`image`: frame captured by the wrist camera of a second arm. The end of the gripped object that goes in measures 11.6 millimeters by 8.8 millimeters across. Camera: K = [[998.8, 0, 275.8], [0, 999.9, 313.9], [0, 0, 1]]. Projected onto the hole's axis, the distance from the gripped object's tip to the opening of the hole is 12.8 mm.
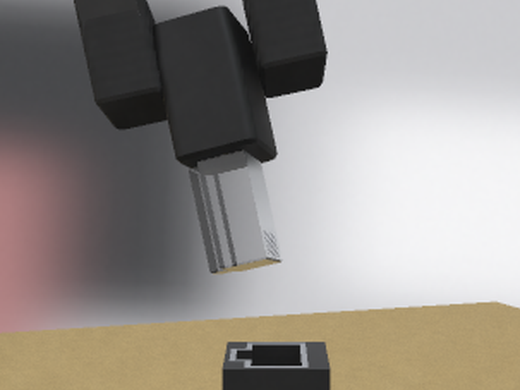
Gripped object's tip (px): (252, 265)
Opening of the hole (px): (276, 354)
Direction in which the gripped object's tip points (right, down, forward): [0.21, 0.98, -0.03]
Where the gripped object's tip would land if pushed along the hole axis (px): (252, 355)
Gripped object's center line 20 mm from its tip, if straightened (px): (251, 119)

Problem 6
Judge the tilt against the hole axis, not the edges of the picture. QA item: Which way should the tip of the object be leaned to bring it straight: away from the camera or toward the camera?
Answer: The tip should be leaned 14° away from the camera.

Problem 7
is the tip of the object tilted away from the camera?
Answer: no

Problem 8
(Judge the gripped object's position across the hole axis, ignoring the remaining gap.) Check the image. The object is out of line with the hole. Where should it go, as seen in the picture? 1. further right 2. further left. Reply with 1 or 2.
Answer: 1

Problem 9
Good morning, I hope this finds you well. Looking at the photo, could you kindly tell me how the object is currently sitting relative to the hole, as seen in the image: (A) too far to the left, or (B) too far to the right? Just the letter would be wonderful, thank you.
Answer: A

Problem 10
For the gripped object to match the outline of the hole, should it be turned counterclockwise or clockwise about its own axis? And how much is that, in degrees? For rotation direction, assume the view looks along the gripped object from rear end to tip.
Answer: 9° counterclockwise

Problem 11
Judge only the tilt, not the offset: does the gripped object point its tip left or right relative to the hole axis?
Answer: Right

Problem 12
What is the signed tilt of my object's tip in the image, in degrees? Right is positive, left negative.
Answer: 12°
